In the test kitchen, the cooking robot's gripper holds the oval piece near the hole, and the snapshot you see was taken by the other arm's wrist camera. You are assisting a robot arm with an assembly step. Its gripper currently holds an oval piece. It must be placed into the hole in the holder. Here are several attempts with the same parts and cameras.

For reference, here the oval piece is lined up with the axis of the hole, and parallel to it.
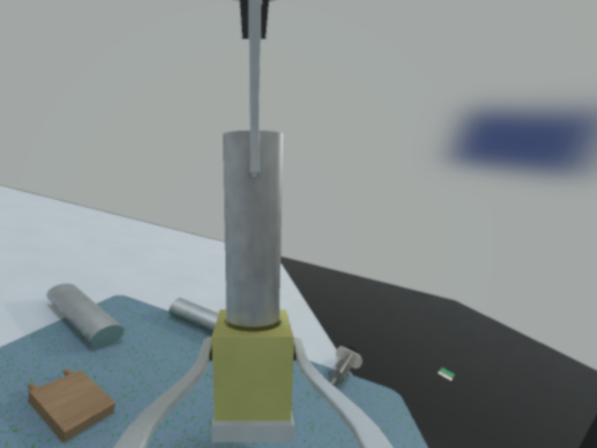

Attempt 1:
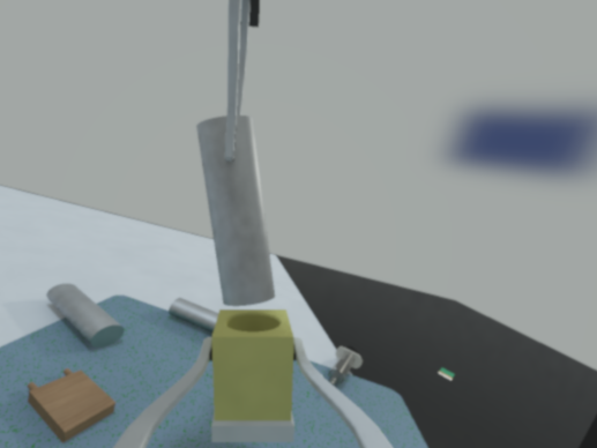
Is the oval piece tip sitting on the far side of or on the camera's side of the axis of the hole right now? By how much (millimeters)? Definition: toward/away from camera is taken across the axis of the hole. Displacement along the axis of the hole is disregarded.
4.5 mm to the far side

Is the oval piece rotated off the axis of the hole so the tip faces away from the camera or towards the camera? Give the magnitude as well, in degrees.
4.5 degrees towards

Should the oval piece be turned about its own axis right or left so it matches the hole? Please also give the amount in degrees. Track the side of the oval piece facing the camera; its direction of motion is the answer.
0.0 degrees
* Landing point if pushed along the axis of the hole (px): (249, 318)
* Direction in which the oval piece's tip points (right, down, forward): [0.13, 0.99, 0.11]

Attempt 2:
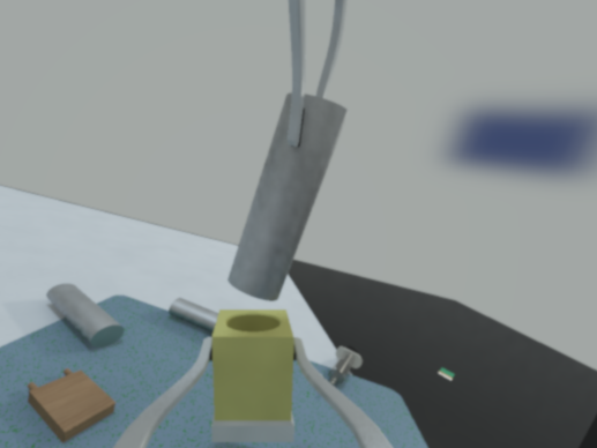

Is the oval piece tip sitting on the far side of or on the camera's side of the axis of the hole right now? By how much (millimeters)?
0.1 mm to the far side

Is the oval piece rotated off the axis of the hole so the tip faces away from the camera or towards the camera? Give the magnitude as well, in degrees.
3.9 degrees away

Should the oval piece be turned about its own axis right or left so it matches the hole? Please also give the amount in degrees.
16.2 degrees right
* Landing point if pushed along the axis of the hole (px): (252, 321)
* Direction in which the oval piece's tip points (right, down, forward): [-0.31, 0.92, 0.24]

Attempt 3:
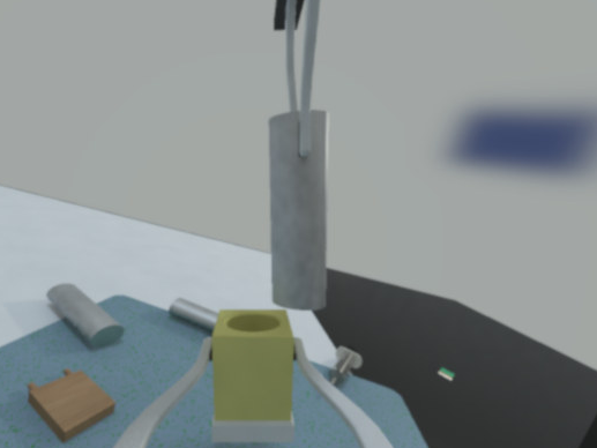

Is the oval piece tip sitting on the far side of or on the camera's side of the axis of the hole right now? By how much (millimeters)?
2.9 mm to the far side

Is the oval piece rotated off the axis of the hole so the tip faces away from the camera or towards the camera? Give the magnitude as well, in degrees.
1.3 degrees towards

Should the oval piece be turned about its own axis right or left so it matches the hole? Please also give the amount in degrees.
24.5 degrees right
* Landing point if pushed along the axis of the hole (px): (297, 321)
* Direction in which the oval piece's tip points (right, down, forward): [0.03, 0.99, 0.16]

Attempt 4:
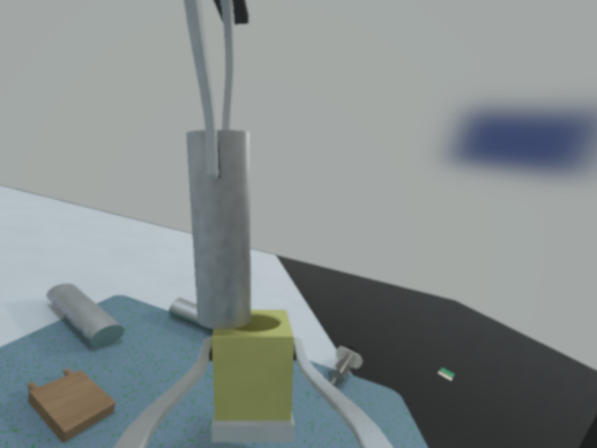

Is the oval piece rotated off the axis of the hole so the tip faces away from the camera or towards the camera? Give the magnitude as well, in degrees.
3.4 degrees away

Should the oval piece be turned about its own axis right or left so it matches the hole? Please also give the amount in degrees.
1.7 degrees right
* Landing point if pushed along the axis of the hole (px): (224, 322)
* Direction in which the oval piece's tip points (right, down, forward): [0.01, 0.97, 0.24]

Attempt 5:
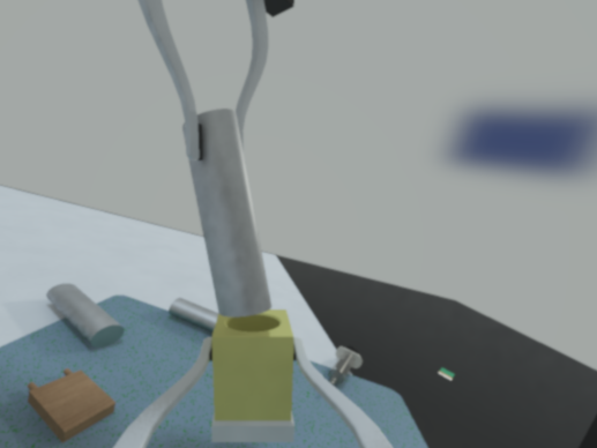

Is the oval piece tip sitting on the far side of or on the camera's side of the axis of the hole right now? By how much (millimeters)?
10.6 mm to the camera's side

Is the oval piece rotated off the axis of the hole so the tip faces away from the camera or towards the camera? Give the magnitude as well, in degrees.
7.8 degrees towards

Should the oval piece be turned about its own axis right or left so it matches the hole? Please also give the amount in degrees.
27.3 degrees right
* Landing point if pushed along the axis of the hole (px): (244, 330)
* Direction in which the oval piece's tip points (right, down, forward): [0.18, 0.98, 0.05]

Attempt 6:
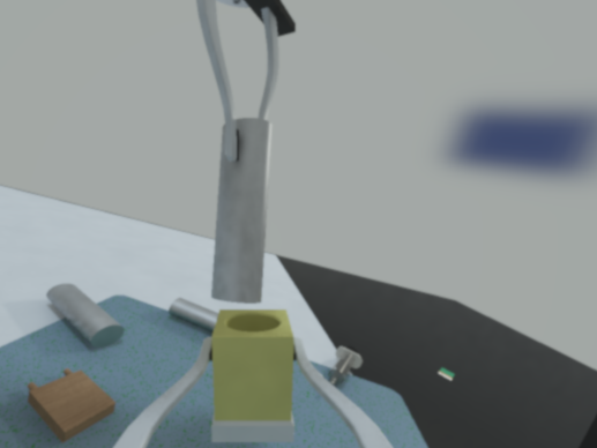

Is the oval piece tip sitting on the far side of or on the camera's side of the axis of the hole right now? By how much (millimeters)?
0.5 mm to the far side

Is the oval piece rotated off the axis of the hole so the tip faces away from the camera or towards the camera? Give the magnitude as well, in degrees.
13.2 degrees towards

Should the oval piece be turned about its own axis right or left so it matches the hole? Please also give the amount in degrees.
27.8 degrees right
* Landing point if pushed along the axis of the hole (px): (236, 321)
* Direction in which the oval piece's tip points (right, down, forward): [-0.06, 1.00, -0.05]
